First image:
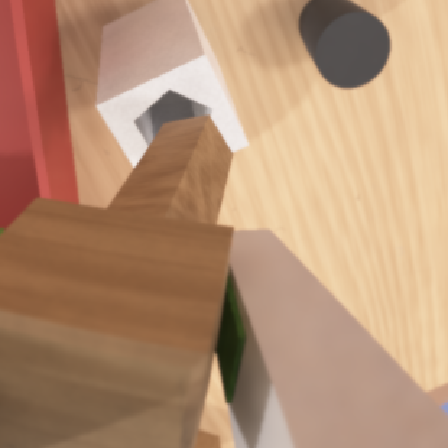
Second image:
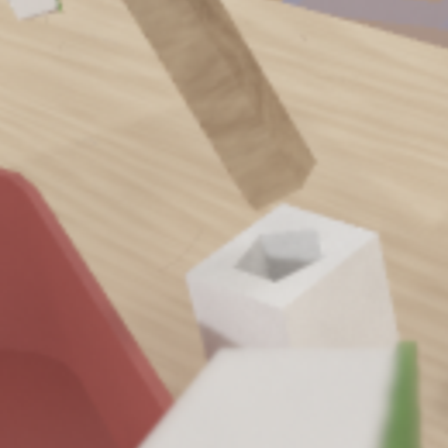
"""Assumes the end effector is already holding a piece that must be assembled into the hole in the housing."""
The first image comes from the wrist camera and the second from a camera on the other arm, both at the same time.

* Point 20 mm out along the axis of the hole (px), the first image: (182, 176)
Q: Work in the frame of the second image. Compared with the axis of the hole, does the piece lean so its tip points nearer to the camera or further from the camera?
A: Nearer
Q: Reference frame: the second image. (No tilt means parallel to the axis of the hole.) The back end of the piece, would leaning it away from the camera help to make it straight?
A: No
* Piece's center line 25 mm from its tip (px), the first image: (172, 199)
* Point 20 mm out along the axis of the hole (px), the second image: (262, 163)
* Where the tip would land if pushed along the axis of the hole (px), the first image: (187, 118)
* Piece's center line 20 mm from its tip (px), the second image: (227, 99)
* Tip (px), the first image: (193, 149)
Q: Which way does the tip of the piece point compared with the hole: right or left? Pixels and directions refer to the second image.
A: Right
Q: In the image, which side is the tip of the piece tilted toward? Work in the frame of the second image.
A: Right
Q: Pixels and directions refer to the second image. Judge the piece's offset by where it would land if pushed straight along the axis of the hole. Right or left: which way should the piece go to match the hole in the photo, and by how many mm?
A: Left, 2.3 mm
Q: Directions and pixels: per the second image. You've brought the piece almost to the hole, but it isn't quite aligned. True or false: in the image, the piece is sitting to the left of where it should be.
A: False
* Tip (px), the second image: (280, 185)
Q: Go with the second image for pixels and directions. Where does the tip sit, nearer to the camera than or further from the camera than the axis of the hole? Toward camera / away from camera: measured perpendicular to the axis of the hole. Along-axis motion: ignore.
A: Further
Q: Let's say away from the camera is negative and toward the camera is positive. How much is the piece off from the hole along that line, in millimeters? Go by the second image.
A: -2.6 mm
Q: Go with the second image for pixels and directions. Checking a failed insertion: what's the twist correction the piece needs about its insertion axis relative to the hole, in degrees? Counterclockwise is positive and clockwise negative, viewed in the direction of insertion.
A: 28°
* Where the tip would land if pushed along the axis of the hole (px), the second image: (292, 243)
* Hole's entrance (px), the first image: (174, 126)
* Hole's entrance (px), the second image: (282, 253)
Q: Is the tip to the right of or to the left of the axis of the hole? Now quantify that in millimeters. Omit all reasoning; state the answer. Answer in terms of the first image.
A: Right, 3.2 mm
